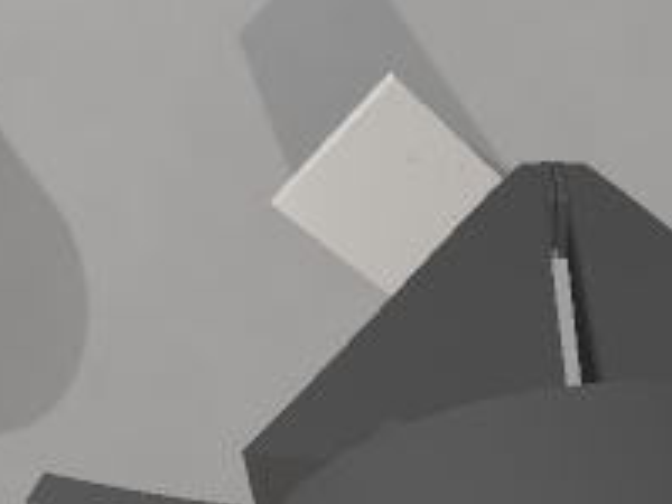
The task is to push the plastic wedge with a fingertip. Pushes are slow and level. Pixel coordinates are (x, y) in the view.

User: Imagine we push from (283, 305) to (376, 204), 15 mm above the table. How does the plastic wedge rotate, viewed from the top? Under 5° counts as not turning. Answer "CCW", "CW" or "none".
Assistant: none
